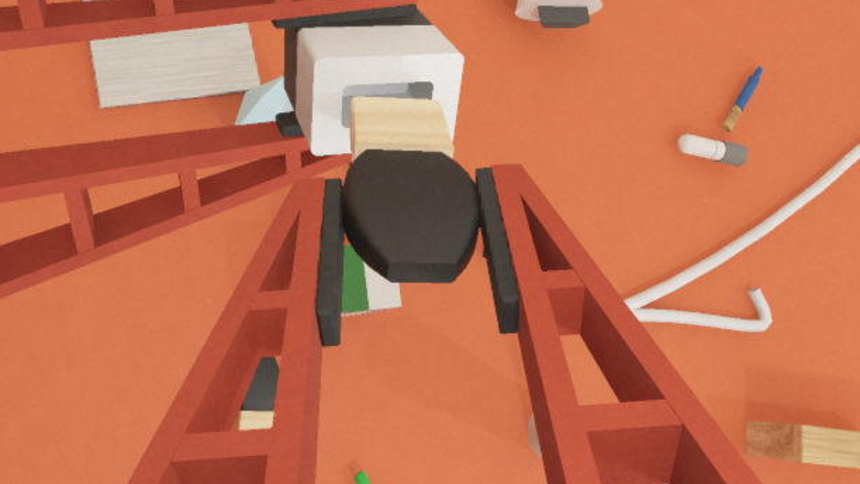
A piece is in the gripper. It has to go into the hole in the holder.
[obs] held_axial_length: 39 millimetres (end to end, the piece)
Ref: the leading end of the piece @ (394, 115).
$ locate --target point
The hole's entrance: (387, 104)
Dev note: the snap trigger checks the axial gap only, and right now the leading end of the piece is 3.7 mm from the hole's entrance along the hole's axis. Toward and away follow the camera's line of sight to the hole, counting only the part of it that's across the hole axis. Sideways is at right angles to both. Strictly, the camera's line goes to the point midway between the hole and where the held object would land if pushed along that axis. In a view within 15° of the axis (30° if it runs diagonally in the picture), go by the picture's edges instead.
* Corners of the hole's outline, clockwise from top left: (343, 85), (434, 81), (429, 122), (340, 128)
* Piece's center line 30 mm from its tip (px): (414, 228)
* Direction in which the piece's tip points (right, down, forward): [-0.10, -0.52, 0.85]
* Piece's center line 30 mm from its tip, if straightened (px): (466, 223)
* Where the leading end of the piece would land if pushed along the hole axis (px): (387, 104)
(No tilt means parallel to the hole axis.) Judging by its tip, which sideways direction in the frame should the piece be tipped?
Left
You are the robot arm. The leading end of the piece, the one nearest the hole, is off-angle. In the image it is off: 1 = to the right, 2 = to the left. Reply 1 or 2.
1
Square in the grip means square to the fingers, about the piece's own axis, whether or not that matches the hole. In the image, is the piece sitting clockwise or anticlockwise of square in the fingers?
clockwise
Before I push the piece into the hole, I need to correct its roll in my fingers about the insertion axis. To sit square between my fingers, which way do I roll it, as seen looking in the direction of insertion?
Counterclockwise
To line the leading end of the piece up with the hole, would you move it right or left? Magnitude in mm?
0.0 mm
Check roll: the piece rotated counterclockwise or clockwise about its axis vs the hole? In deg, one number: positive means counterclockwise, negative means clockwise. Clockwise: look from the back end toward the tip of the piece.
0
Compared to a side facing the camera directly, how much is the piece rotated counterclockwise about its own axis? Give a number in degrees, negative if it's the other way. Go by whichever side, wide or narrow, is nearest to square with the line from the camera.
-14
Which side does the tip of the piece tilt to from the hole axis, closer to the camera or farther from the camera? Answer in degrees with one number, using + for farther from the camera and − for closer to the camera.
+6
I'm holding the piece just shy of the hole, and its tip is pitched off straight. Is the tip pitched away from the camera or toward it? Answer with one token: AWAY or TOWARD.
AWAY
